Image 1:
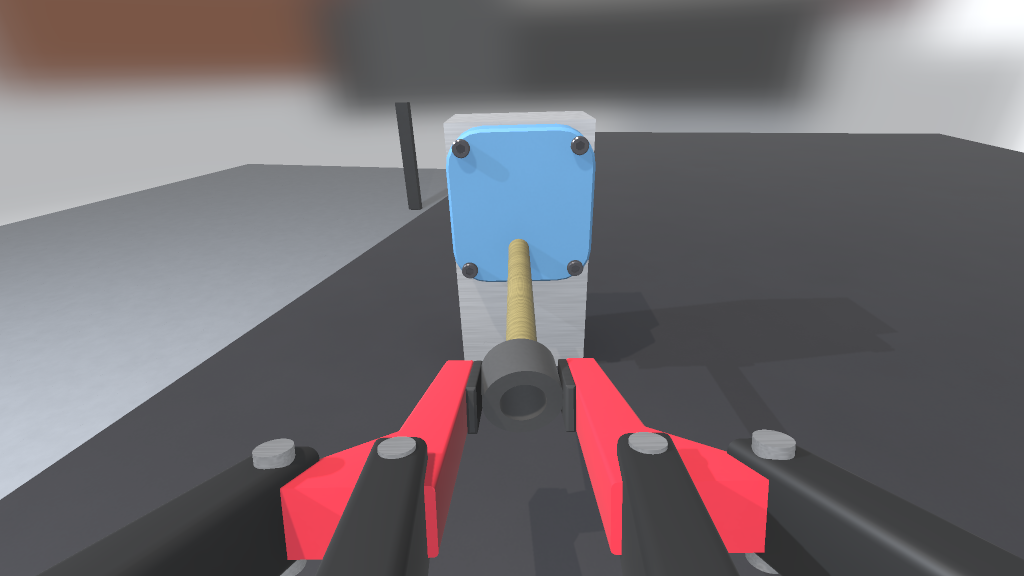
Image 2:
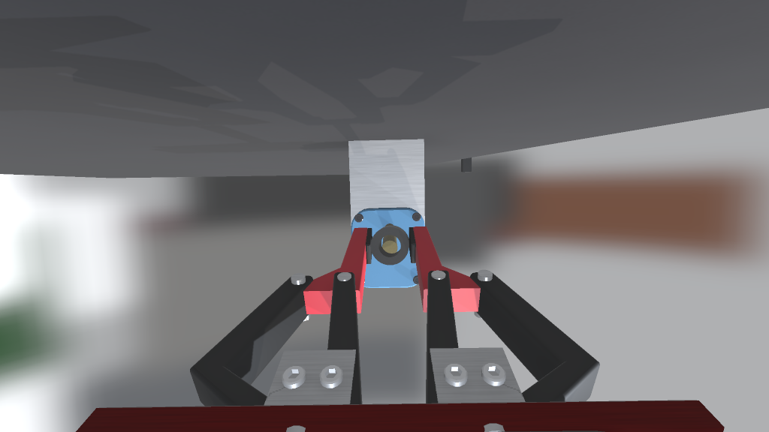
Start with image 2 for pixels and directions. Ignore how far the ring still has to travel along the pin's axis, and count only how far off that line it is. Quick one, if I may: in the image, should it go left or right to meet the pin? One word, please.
left
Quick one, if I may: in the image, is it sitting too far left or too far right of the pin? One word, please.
right
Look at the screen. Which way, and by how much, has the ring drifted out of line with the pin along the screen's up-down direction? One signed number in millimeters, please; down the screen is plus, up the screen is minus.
-2.5 mm
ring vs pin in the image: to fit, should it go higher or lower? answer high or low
low
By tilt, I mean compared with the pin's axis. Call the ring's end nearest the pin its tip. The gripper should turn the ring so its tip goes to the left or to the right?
So the tip goes to the left.
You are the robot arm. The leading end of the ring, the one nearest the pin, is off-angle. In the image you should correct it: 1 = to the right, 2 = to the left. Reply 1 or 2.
2
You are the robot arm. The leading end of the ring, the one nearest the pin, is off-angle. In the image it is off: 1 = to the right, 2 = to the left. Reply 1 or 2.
1
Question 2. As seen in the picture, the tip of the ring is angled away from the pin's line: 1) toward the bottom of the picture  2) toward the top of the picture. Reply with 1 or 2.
1
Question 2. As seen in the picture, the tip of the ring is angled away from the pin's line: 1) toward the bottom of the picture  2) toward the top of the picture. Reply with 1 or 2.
1
